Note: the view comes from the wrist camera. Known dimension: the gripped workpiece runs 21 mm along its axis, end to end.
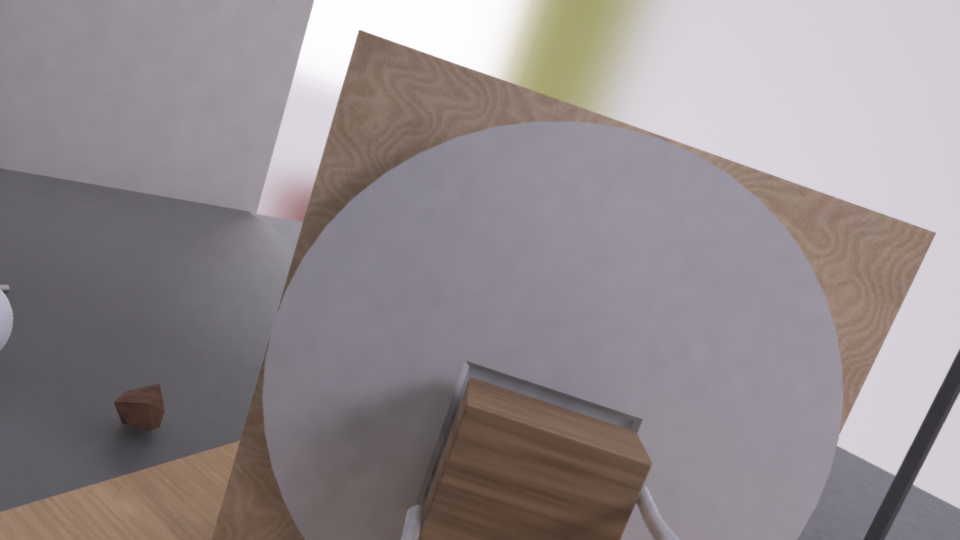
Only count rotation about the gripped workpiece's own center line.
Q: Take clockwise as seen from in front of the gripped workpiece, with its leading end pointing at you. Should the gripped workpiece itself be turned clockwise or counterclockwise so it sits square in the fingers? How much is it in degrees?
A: 25° clockwise
